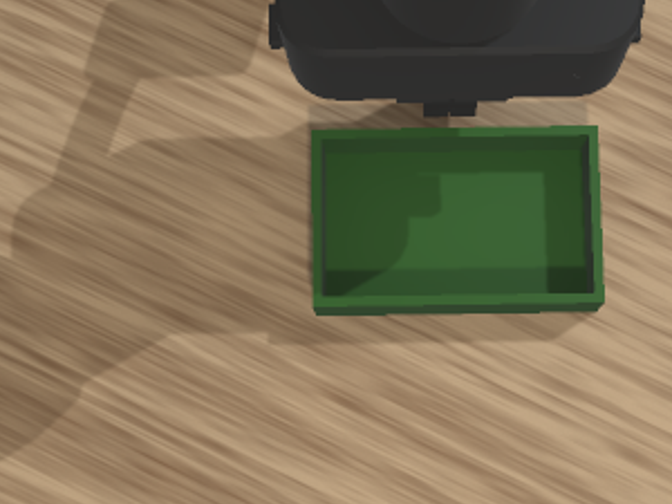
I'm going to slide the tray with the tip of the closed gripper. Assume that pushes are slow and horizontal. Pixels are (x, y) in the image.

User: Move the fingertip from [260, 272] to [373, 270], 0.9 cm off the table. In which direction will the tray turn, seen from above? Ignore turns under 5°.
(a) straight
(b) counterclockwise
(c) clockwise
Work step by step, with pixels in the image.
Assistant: In the image, it goes mostly right.
The center of mass is at [455, 224].
The push's line passes below the center of mass.
Pushing right, below the center of mass, turns it counterclockwise.
Answer: b
